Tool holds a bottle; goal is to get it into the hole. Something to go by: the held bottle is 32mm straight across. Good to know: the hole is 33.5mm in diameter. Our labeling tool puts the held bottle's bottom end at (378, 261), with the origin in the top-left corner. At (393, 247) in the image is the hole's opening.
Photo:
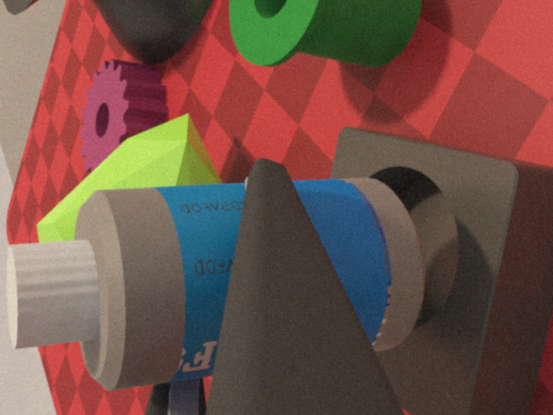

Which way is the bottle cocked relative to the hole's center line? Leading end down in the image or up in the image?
Up
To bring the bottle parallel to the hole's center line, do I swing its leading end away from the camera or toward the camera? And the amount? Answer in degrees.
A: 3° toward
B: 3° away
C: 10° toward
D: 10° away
D
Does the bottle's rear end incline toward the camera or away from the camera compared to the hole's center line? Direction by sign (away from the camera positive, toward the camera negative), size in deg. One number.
10
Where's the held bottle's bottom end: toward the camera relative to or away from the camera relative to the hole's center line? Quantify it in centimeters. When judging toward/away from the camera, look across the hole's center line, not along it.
Toward, 0.70 cm
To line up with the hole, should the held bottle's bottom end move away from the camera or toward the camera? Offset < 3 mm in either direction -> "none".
Away
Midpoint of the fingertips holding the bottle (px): (221, 257)
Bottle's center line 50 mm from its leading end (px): (120, 286)
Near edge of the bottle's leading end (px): (424, 265)
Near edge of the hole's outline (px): (458, 248)
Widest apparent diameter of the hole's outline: 164 px
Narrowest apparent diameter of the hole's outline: 118 px
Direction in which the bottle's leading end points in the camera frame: [0.93, -0.02, 0.37]
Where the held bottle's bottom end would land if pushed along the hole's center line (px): (419, 262)
